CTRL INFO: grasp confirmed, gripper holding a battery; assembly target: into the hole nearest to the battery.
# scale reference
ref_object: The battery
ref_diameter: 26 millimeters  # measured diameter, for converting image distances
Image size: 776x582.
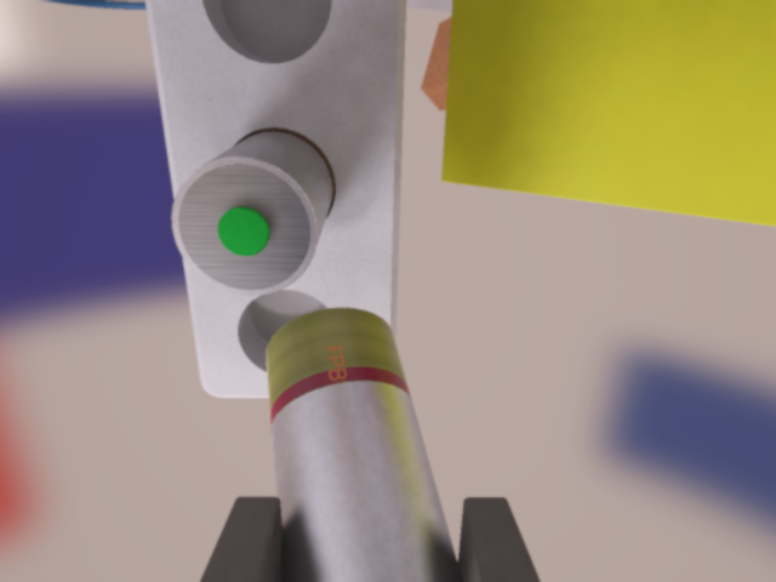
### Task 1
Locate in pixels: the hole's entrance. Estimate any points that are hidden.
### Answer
(288, 335)
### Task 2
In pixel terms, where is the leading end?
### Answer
(331, 348)
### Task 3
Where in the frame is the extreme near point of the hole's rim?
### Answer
(298, 291)
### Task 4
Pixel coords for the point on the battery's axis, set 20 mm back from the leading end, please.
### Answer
(346, 438)
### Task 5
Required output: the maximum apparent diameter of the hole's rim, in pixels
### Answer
101
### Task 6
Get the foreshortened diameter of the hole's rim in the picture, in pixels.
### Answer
87
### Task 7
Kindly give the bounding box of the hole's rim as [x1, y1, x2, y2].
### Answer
[237, 289, 338, 377]
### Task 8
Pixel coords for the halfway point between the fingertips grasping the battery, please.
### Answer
(371, 553)
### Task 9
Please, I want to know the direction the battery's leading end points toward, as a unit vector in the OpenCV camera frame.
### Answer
[-0.21, -0.72, 0.66]
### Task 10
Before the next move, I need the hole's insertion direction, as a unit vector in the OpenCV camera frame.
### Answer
[-0.02, -0.41, 0.91]
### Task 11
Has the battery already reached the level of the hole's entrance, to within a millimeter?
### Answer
no
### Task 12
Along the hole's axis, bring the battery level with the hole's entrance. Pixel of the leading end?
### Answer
(341, 284)
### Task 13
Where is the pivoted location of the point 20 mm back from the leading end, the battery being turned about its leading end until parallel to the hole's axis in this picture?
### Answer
(321, 408)
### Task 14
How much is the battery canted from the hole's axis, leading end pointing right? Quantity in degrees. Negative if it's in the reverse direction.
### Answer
-17
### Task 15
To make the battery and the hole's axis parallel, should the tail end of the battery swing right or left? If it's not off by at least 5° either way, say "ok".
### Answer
left
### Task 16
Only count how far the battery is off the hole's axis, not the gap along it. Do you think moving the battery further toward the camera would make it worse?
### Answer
Yes
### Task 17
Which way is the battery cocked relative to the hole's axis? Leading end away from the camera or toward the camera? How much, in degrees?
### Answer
20° toward
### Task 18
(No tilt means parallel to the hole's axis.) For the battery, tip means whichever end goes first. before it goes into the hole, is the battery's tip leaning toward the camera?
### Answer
yes
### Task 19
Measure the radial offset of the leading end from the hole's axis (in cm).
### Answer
2.13
